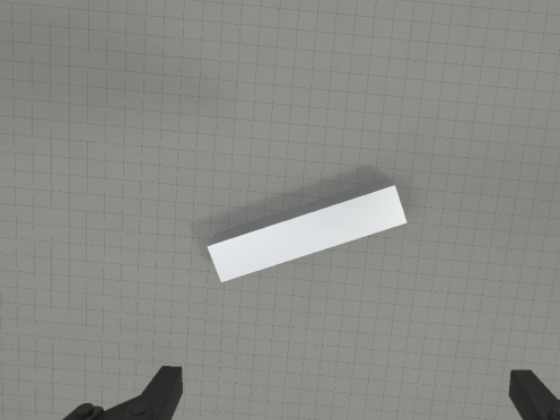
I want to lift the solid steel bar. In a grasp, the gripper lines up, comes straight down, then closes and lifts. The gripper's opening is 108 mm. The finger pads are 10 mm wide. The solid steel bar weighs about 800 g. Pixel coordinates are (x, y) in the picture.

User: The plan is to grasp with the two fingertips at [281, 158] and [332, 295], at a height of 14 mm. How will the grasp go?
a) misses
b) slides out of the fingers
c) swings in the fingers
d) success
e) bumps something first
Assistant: d
